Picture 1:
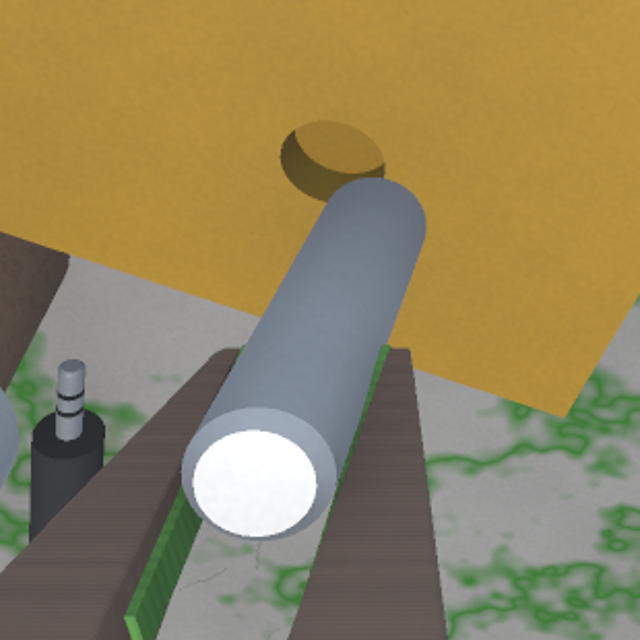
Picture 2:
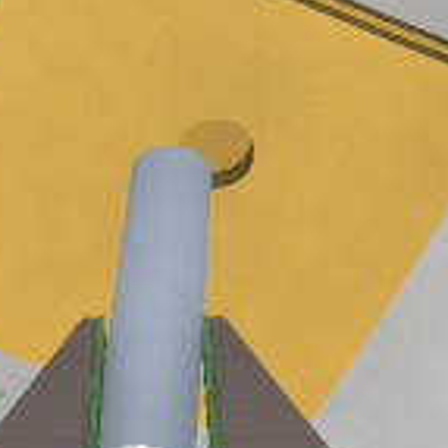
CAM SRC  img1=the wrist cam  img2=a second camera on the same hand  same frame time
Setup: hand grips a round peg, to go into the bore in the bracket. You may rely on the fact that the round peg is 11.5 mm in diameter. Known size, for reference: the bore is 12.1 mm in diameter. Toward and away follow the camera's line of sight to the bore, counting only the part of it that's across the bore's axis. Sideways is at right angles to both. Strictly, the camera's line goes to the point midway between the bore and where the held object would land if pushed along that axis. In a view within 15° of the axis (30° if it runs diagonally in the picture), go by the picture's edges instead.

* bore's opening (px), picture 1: (332, 163)
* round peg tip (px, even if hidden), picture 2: (172, 168)
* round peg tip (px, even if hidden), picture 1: (376, 221)
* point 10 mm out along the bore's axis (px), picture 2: (218, 183)
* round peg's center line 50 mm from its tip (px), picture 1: (264, 463)
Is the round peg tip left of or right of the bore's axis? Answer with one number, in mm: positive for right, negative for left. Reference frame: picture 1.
6.9
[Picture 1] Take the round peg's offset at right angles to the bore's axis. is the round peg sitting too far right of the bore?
yes
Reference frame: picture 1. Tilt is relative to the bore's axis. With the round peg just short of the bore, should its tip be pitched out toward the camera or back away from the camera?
Out toward the camera
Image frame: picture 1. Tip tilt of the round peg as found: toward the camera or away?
As found, the tip is tilted 17.7° away from the camera.
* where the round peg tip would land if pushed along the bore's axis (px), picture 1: (392, 176)
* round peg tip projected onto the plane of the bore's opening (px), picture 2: (171, 144)
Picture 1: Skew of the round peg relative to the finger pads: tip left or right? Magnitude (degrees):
left, 4.7°
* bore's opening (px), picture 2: (215, 154)
